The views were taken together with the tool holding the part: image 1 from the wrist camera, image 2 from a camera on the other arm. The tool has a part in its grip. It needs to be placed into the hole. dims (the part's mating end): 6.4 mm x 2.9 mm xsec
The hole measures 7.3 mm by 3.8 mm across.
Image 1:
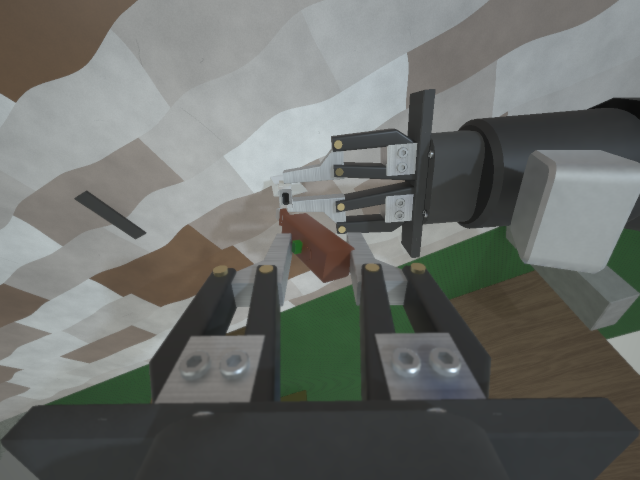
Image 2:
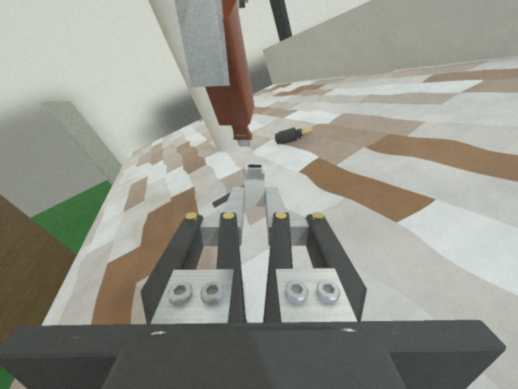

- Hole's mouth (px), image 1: x=285, y=198
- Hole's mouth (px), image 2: x=254, y=165
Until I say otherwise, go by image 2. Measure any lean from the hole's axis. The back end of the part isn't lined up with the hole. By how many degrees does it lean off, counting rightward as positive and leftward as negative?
-8.5°
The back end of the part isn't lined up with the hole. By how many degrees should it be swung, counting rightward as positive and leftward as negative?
+8.5°
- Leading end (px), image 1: x=278, y=213
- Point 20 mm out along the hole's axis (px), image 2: x=254, y=126
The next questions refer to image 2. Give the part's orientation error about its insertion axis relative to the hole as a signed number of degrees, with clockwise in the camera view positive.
7.6°
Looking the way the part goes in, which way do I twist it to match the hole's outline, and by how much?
Counterclockwise, 7.6°
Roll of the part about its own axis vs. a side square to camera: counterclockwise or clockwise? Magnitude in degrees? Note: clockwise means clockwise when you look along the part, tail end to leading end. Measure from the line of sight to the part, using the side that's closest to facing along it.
Can't tell exactly from this view: probably between 29.0 deg clockwise and 9.0 deg counterclockwise. A closer look or another angle would help.
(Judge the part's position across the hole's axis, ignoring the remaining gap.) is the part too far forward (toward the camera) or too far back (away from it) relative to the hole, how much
too far back, 5.0 mm
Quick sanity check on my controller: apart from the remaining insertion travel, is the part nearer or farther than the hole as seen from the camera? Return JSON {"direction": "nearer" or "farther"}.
{"direction": "farther"}
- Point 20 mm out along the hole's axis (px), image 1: x=286, y=209
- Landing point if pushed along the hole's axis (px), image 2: x=245, y=161
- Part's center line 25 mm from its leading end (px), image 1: x=301, y=232
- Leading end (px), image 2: x=244, y=144
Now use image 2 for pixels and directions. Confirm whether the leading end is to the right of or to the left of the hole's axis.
Left
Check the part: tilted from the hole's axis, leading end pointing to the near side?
No
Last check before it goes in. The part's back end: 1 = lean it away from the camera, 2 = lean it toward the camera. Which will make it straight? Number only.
1
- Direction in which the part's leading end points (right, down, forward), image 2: [0.13, 0.50, 0.86]
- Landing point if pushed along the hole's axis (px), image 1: x=278, y=208
